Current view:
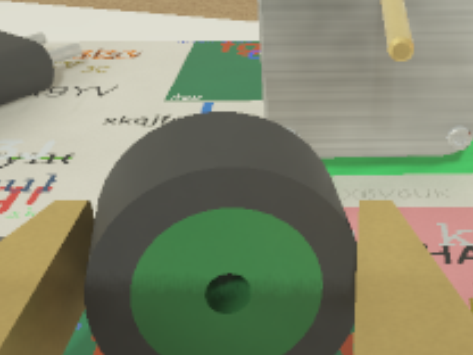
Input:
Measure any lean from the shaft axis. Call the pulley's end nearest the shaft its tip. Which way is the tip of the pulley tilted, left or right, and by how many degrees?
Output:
Left, 10 degrees
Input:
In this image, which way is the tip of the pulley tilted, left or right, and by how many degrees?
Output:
Left, 10 degrees
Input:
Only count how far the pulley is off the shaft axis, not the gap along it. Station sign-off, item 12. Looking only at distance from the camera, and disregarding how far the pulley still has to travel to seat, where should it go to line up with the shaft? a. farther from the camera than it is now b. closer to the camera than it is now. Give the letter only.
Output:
b
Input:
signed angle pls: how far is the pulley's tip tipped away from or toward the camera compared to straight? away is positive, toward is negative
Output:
+3°
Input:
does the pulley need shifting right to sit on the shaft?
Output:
yes
